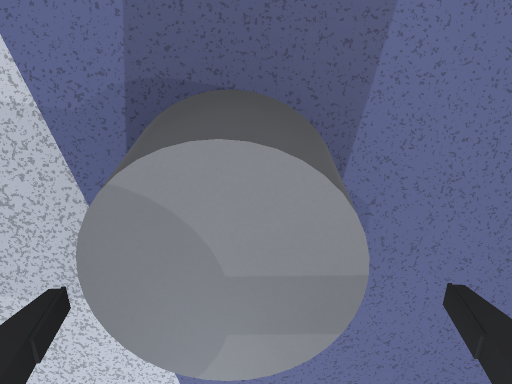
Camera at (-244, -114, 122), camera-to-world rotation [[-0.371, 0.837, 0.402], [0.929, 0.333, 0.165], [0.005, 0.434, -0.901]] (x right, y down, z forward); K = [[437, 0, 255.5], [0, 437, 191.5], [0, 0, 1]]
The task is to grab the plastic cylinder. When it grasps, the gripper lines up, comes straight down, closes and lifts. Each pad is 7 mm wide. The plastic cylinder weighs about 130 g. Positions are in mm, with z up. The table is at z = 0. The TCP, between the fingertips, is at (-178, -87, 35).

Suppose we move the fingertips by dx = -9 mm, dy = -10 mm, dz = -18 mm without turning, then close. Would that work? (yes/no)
yes

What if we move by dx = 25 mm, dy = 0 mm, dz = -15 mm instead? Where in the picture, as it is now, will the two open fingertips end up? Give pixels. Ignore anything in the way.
(71, 327) and (381, 324)

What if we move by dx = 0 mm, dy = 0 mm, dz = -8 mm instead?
(80, 276) and (432, 273)
